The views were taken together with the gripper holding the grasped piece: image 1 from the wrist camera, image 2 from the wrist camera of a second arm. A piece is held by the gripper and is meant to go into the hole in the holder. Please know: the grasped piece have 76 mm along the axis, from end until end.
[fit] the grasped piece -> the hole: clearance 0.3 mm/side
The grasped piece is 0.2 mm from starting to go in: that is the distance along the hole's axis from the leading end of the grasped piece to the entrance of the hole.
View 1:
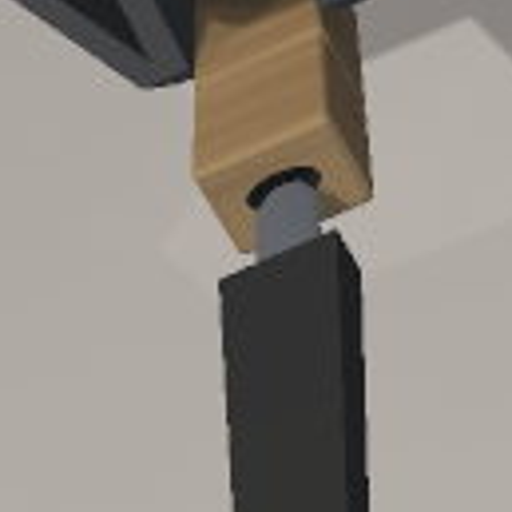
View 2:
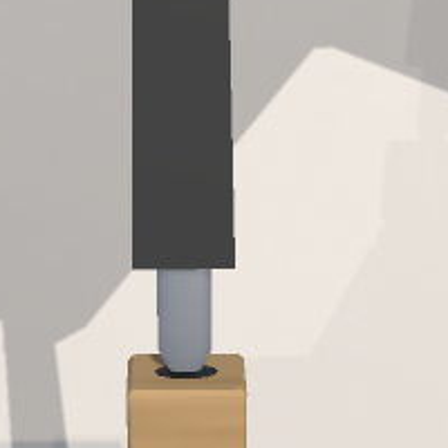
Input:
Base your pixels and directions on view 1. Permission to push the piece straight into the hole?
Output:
Yes. It's lined up and straight, so slide it straight in.

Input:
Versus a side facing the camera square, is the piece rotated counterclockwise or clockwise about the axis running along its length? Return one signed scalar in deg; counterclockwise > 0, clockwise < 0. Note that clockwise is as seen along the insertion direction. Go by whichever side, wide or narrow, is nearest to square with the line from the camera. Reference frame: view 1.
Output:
24
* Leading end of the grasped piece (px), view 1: [286, 191]
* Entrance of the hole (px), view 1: [283, 189]
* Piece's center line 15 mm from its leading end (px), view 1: [292, 339]
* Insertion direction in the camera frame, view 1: [-0.03, -0.60, 0.80]
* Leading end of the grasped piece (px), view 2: [185, 368]
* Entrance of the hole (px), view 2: [186, 371]
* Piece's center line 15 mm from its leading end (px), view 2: [182, 178]
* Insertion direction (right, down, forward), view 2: [0.00, 0.86, 0.52]
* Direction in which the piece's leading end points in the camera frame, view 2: [0.00, 0.86, 0.52]
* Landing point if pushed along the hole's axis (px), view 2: [185, 370]
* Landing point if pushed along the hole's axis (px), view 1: [285, 190]
